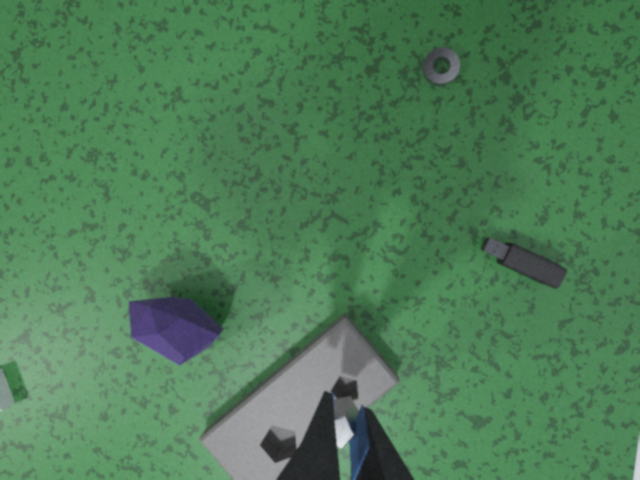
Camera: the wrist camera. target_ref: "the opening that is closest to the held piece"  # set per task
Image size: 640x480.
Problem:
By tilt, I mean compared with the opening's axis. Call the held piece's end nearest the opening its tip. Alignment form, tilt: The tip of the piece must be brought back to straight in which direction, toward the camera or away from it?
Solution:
The tip must be brought back 7.1° toward the camera.

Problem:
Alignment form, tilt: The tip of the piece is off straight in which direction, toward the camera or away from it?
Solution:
The tip is off straight by 7.1° away from the camera.

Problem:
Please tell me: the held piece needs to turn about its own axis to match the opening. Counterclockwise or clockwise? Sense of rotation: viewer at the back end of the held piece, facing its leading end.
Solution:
Clockwise

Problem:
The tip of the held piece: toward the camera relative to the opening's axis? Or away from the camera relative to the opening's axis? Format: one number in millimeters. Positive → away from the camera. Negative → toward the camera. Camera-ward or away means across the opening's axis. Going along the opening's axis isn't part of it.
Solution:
0

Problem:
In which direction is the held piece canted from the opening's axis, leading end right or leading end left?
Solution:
Right

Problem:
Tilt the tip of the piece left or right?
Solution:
Left

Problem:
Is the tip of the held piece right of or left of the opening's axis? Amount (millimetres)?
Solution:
0 mm
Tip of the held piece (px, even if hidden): [345, 409]
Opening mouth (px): [345, 390]
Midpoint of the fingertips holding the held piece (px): [341, 414]
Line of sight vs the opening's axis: 21.9°
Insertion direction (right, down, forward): [0.06, -0.04, 1.00]
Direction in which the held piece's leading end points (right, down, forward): [0.15, 0.08, 0.99]
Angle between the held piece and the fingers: 11.2°
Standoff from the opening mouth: 25 mm
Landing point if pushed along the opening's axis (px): [344, 389]
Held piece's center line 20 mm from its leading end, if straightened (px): [345, 428]
